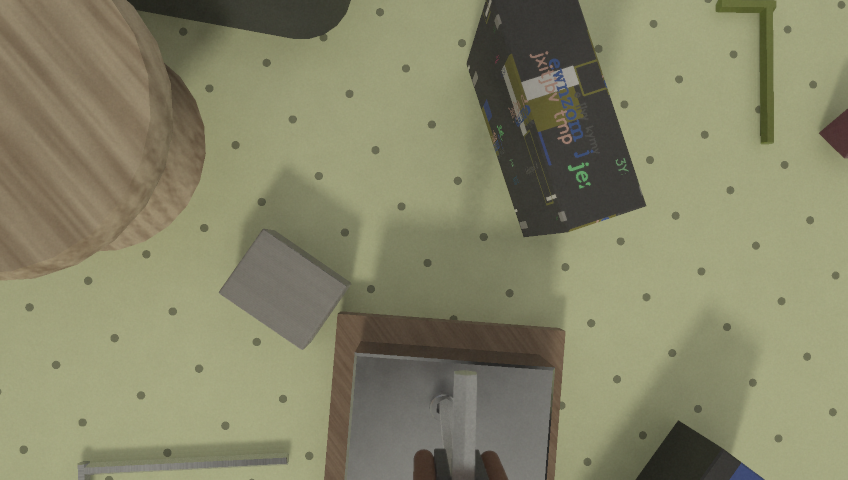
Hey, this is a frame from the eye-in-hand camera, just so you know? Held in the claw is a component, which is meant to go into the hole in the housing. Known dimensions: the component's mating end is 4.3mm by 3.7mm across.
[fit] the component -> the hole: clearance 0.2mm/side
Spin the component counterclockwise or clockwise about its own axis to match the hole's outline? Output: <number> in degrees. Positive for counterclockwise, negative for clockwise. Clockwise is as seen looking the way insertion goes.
-3
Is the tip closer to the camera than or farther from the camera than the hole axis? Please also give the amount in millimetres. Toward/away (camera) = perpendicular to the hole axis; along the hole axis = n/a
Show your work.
Tip at [445, 405], hole at [443, 408]
Gap along the axis ≈ 4.4 mm
Pushed straight in, it lands at [444, 401]
Its miss has a component of 6.6 px closer to the camera
Scale that way ≈ 3.35 px/mm
Offset = 6.6 / 3.35 = 2.0 mm
Final answer: 2.0 mm closer
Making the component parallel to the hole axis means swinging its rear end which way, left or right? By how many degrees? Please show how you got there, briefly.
Tip at [445, 405]
50 mm back along its center line: [454, 472]
If it were straight, that would be at [461, 471]
The difference has a component of 6.4 px left
At about 4.89 px/mm, that's 6.4 / 4.89 = 1.3 mm
Its rear end leans asin(1.3 / 50) = 1° that way, so its tip points right
Final answer: 1° right
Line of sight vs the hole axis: 16°
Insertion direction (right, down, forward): [-0.03, 0.01, 1.00]
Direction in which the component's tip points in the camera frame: [0.00, 0.01, 1.00]
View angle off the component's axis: 15°
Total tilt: 2°
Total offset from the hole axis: 2.1 mm
